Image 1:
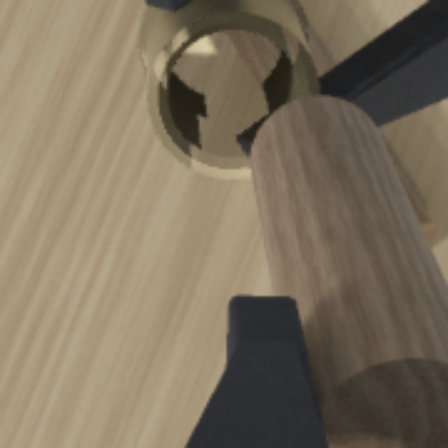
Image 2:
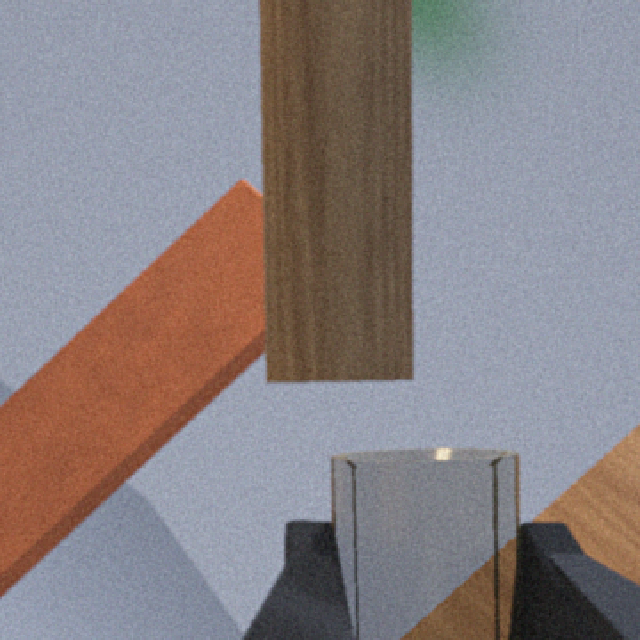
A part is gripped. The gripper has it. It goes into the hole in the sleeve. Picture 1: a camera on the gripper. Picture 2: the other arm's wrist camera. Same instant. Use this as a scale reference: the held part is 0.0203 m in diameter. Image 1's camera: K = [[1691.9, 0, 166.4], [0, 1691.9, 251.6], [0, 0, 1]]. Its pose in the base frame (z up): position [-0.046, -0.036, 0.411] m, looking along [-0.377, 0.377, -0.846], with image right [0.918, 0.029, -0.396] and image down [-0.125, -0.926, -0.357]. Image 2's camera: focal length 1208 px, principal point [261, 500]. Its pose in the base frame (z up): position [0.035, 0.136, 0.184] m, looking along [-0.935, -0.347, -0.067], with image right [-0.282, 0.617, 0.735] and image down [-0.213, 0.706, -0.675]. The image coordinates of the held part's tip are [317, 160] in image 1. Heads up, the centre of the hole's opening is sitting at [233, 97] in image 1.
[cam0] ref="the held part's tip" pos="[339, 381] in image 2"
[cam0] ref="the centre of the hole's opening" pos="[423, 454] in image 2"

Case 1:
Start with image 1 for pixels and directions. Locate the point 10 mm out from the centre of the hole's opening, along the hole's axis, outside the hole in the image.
[237, 115]

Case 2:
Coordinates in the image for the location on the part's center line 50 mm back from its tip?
[354, 281]

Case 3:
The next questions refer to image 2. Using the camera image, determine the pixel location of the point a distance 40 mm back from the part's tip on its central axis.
[336, 80]

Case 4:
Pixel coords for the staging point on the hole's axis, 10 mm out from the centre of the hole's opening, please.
[422, 384]

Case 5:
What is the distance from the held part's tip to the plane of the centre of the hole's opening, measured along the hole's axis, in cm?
1.09 cm

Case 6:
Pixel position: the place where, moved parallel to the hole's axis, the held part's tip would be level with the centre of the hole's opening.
[341, 460]

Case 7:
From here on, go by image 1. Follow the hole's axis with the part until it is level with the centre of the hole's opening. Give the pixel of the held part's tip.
[310, 138]

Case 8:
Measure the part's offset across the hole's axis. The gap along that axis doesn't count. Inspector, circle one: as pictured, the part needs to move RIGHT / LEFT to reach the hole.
Left

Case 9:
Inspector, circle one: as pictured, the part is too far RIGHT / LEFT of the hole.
Right

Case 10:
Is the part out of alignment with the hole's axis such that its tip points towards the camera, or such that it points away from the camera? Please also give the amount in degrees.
Away, 1 deg

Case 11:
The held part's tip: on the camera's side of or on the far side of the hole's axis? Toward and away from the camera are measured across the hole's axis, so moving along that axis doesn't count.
Far side

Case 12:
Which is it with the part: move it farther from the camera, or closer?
Move it closer to the camera, 9.7 mm.

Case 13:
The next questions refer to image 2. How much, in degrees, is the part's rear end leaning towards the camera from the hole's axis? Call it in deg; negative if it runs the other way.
0
